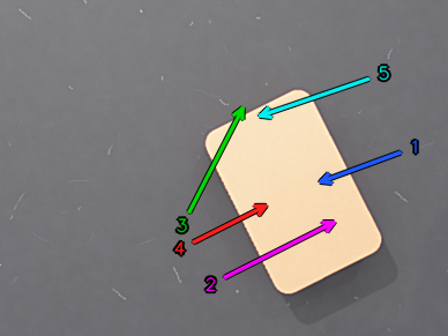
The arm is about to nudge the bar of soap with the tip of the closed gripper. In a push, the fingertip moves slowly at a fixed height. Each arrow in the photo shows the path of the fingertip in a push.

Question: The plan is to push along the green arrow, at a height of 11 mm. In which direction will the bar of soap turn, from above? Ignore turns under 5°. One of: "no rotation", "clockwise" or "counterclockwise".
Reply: clockwise

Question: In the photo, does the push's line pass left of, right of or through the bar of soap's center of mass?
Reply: Left of it

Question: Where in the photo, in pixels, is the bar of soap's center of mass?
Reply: (290, 191)

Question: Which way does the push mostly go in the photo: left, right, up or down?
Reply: up

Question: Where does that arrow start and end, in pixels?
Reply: From (189, 211) to (242, 108)
